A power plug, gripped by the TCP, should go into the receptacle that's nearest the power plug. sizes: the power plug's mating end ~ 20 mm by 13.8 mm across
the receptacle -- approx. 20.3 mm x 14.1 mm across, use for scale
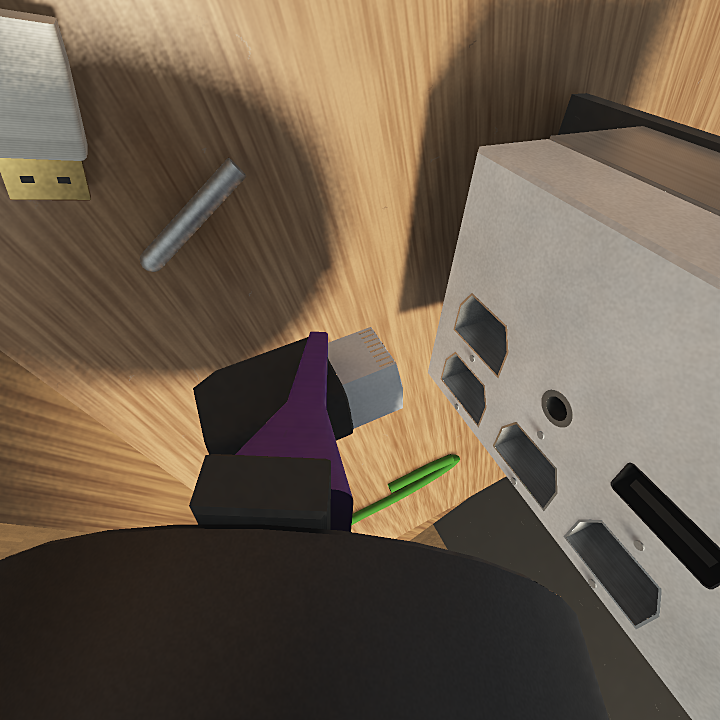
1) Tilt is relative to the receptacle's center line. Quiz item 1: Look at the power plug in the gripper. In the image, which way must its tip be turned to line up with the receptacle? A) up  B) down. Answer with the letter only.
B
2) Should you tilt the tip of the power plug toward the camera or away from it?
away
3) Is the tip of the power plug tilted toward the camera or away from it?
toward
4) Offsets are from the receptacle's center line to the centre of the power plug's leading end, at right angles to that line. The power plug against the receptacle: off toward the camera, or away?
away
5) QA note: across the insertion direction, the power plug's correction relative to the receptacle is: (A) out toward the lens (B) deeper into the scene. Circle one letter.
A
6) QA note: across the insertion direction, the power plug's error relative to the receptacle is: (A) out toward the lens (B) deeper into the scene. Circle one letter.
B
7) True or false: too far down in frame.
True
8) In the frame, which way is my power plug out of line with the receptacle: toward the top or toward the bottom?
bottom
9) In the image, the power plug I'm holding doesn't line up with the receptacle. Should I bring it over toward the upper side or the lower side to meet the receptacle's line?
upper
